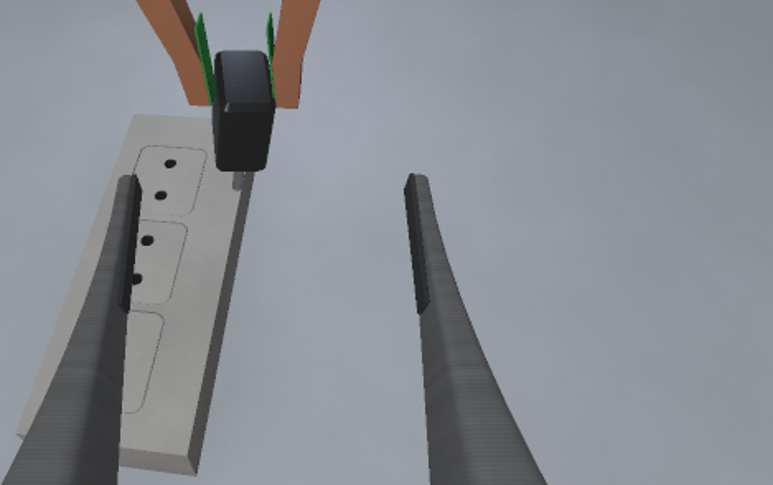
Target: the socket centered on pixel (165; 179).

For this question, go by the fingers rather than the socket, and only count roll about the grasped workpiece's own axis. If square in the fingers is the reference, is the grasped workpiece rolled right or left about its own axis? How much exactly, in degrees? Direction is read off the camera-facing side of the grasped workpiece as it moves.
Right, 14°
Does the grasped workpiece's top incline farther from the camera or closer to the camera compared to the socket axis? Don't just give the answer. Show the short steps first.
Tip at [235, 170]
50 mm back along its center line: [244, 84]
If it were straight, that would be at [224, 81]
The difference has a component of 5.1 px closer to the camera
At about 1.82 px/mm, that's 5.1 / 1.82 = 2.8 mm
Its top leans asin(2.8 / 50) = 3° that way, so its tip points farther from the camera
Final answer: Closer
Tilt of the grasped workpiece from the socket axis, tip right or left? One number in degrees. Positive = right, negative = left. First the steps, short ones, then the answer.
Tip at [235, 170]
50 mm back along its center line: [244, 84]
If it were straight, that would be at [224, 81]
The difference has a component of 19.0 px right
At about 2.69 px/mm, that's 19.0 / 2.69 = 7.1 mm
Its top leans asin(7.1 / 50) = 8° that way, so its tip points left
Final answer: -8
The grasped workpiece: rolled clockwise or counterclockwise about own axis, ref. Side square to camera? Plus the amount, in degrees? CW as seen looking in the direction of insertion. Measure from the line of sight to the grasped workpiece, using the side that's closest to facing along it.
Counterclockwise, 10°
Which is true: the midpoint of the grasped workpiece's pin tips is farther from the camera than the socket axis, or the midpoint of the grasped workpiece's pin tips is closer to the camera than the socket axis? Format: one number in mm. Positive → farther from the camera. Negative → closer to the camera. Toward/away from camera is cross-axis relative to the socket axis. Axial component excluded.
-12.5
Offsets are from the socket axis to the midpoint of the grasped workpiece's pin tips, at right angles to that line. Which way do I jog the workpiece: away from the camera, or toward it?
away
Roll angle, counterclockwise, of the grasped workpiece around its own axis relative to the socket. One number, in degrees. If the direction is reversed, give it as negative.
+14
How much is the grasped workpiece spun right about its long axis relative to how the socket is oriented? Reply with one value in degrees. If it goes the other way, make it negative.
+14
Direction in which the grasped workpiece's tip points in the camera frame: [-0.10, 0.59, 0.80]
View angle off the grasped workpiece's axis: 40°
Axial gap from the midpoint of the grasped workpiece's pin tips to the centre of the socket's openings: 11.3 mm
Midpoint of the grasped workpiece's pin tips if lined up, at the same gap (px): [161, 162]
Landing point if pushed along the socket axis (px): [237, 186]
